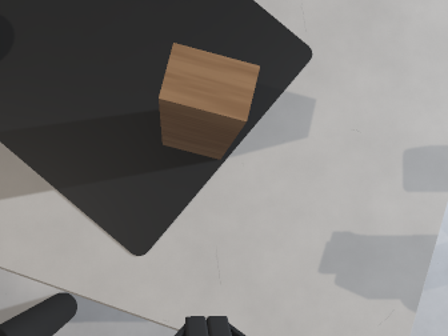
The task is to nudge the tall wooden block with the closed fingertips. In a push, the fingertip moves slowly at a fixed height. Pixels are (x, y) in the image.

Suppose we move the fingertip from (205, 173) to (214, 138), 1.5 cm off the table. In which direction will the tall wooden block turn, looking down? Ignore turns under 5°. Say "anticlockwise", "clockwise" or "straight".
anticlockwise

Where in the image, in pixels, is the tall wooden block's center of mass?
(201, 113)
